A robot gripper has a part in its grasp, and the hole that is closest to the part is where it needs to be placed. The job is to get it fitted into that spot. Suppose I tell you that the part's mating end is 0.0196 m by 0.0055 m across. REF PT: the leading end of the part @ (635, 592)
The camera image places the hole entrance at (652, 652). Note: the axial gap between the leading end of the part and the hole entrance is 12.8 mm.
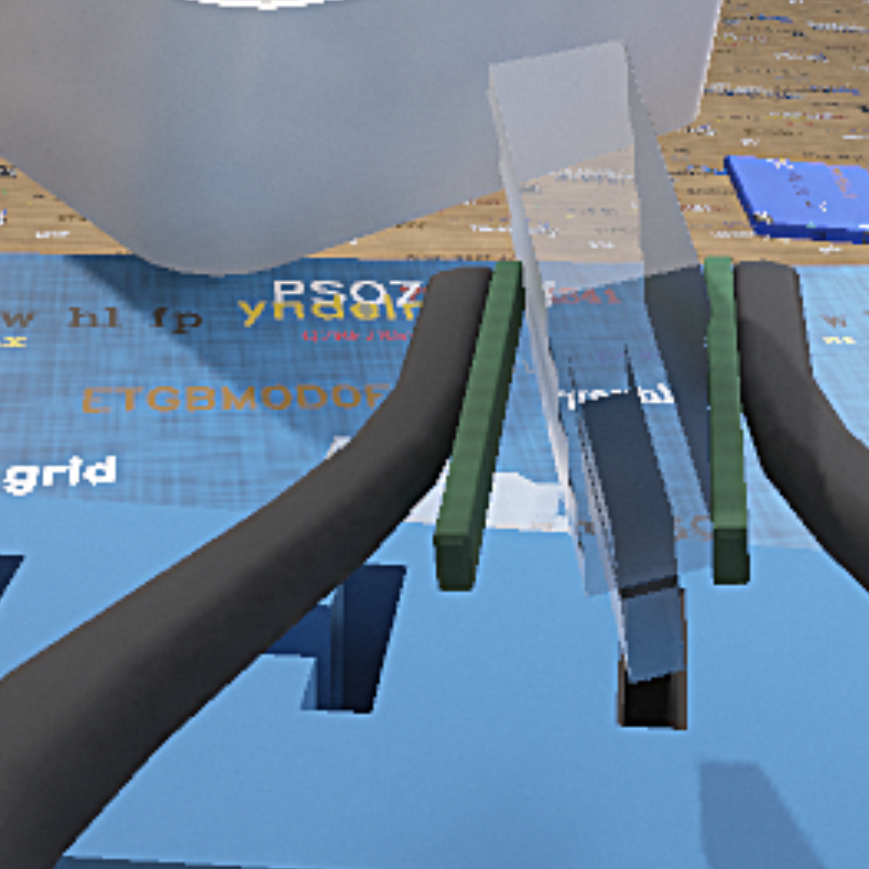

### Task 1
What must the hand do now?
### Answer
Tilt the part's back end 6 degrees right and 20 degrees away from the camera, pivoting on its tip. Twist it 15 degrees clockwise, as seen from its back end. Shift the part 2.4 mm right and 5.9 mm away from the camera. Then slide it straight in.

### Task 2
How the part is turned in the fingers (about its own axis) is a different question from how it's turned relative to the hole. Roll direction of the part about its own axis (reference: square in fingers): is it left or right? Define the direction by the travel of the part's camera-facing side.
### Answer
right

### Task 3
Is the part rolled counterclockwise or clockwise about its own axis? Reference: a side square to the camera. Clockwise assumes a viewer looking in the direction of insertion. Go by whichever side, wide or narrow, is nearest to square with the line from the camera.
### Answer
counterclockwise

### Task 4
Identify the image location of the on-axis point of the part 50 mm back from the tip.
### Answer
(599, 266)

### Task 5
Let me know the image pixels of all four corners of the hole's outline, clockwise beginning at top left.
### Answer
(629, 588), (679, 591), (679, 724), (623, 720)

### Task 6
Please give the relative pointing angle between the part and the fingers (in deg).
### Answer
70 degrees

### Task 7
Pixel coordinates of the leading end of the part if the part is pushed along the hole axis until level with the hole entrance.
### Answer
(626, 690)
